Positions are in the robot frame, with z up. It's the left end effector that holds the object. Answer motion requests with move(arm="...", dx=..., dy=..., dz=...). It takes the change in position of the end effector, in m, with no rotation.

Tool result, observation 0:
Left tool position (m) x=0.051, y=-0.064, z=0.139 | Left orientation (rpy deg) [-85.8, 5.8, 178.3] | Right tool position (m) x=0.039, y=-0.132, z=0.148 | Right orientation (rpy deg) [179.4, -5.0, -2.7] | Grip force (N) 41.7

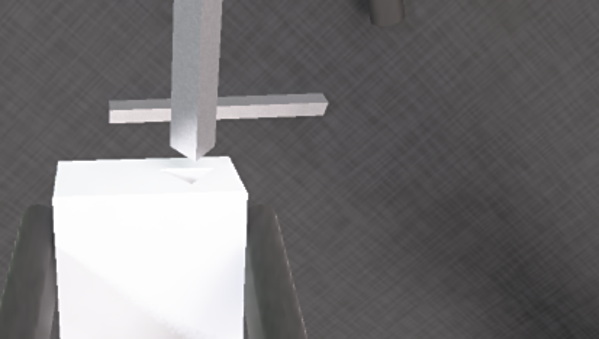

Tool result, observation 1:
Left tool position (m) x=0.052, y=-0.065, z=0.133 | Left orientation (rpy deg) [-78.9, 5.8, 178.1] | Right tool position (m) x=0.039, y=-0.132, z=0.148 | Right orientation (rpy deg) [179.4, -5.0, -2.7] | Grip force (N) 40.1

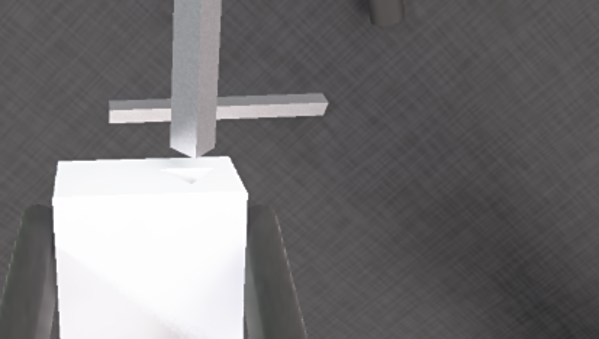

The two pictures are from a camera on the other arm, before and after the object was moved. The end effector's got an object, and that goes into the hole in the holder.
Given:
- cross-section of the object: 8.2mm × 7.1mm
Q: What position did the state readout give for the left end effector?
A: x=0.052, y=-0.065, z=0.133
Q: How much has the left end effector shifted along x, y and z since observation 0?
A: x=0.001, y=-0.001, z=-0.006
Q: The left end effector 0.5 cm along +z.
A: move(arm="left", dx=0.000, dy=0.000, dz=0.005)
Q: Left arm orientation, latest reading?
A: [-78.9, 5.8, 178.1]
